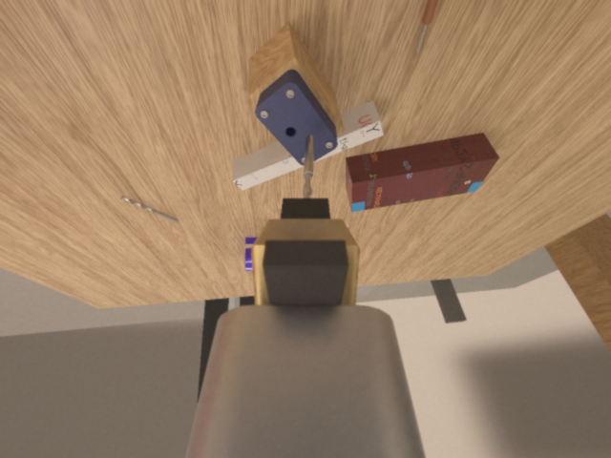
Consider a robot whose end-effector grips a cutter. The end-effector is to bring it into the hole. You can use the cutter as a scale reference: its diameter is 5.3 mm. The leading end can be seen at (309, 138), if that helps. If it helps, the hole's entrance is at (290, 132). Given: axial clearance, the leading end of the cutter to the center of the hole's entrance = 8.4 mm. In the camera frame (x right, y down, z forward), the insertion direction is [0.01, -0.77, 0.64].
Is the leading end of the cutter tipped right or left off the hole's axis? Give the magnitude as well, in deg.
1° right
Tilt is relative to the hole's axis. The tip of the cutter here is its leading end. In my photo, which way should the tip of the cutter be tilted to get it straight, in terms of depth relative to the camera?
Away from the camera
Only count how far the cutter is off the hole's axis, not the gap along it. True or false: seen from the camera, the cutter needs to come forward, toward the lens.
False
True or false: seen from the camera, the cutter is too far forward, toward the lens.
True
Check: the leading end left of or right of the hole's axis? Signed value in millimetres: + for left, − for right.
-12.1
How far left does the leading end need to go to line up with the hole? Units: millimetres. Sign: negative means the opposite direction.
12.1
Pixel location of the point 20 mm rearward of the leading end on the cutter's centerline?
(309, 160)
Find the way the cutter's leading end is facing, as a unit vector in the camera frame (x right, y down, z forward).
[0.04, -0.82, 0.57]
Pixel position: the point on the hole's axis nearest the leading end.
(290, 139)
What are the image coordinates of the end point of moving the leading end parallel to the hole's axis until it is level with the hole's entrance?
(310, 130)
